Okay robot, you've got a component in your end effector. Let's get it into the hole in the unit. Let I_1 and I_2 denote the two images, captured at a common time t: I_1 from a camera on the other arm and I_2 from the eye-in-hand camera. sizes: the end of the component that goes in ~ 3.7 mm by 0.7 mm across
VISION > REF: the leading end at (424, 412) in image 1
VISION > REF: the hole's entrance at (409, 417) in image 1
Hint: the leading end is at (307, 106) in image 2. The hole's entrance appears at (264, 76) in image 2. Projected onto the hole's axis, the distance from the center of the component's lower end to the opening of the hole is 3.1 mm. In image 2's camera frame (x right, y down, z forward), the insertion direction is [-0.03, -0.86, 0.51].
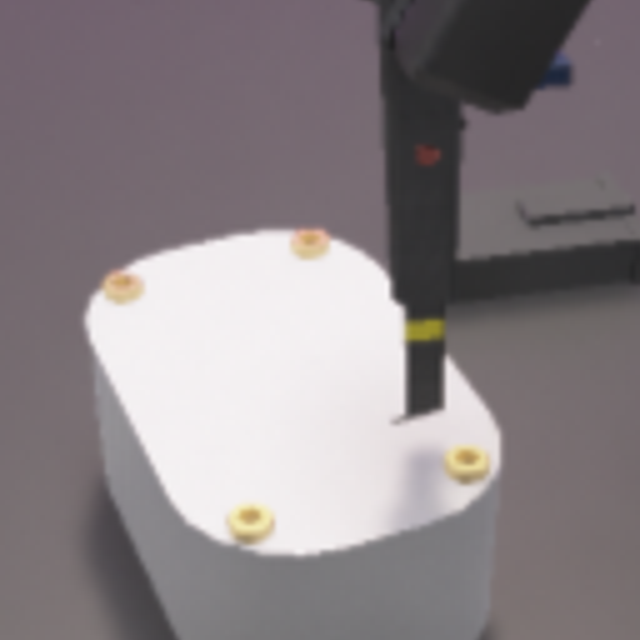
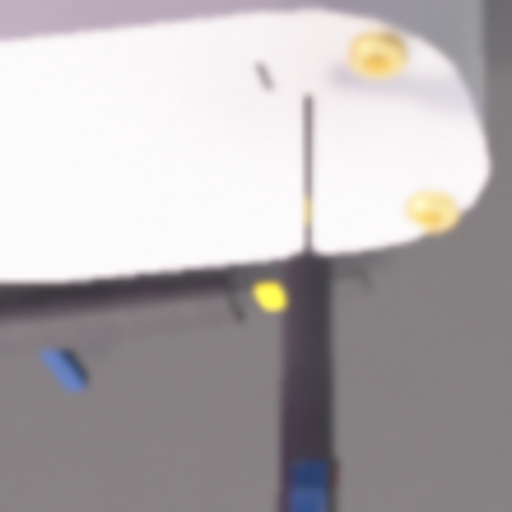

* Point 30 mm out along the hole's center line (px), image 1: (415, 143)
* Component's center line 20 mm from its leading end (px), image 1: (423, 234)
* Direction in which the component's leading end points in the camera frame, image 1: [0.05, 0.73, 0.68]
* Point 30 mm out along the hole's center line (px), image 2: (251, 442)
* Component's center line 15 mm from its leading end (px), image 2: (307, 287)
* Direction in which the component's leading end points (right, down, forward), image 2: [-0.04, -0.87, 0.48]
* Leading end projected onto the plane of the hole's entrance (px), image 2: (308, 72)
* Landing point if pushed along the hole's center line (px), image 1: (423, 437)
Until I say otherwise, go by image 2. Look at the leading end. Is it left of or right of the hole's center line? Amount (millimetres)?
3 mm right
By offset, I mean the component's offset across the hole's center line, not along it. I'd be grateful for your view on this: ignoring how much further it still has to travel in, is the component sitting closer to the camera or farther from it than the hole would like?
closer
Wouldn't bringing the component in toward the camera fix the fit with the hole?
No
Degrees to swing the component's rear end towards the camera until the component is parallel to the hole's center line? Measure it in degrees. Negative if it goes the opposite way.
2
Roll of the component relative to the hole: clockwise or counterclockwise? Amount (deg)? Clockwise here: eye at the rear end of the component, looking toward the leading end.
Hard to tell from this view: somewhere between 29° clockwise and 2° counterclockwise. I'd look again from closer, or from another side.
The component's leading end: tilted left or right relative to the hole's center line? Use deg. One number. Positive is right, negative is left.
-1
